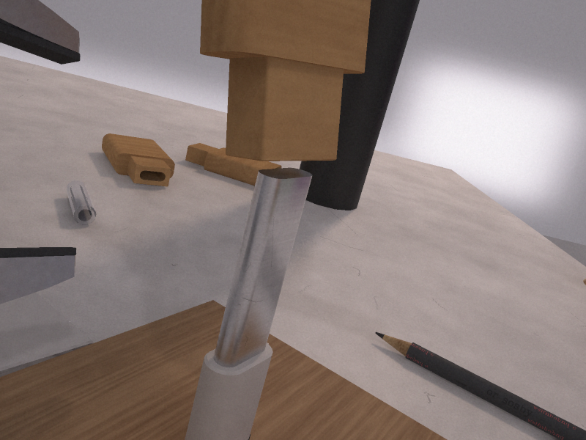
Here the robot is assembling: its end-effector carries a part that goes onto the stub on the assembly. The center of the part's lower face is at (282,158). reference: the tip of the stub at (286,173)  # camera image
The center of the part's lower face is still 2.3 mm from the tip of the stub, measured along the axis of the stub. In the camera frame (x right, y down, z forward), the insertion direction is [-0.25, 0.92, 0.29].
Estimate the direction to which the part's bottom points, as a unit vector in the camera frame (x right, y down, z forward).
[-0.07, 0.98, 0.19]
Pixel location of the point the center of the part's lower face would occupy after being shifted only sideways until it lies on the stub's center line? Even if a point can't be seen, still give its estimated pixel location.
(289,162)
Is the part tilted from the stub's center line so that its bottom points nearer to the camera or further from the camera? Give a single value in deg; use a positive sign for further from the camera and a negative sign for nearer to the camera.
-6.6
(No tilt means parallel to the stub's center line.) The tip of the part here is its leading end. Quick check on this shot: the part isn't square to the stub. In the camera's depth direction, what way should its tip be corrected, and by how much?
Away from the camera, 6.6°
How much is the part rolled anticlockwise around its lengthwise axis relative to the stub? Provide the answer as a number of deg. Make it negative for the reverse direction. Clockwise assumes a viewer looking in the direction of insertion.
-11.9
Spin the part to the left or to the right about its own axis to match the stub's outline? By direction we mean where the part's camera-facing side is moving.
right
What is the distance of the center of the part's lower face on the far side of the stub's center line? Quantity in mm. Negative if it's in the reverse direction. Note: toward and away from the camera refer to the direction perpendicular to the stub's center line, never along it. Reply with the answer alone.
2.8
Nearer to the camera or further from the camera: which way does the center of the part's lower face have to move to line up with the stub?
nearer
